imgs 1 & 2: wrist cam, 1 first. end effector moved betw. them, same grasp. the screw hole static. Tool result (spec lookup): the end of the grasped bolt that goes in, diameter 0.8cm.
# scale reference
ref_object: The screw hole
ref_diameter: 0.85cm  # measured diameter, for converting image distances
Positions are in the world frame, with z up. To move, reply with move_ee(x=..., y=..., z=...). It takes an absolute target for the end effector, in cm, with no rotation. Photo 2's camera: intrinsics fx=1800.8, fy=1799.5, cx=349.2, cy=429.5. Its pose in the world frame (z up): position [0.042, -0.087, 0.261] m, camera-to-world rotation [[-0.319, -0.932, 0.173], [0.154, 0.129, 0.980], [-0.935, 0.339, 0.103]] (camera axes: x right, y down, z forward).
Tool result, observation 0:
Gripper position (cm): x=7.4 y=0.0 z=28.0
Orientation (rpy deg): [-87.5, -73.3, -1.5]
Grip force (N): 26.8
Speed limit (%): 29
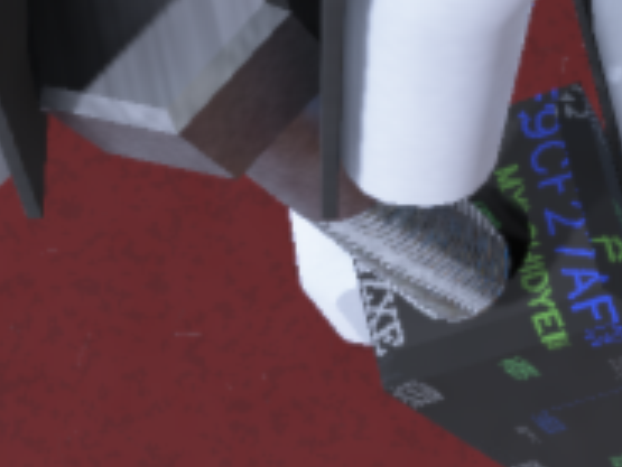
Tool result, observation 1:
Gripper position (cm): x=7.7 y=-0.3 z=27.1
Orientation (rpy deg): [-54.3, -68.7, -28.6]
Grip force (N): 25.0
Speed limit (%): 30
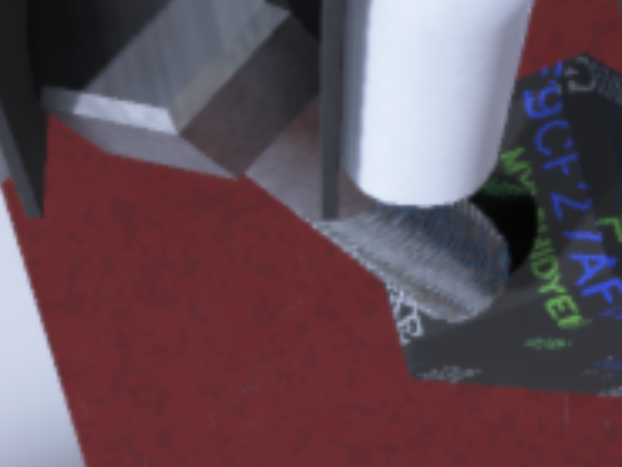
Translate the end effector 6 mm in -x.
move_ee(x=7.1, y=-0.3, z=27.1)

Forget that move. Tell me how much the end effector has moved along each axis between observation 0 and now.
x=0.3 y=-0.3 z=-0.9

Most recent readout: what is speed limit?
30%
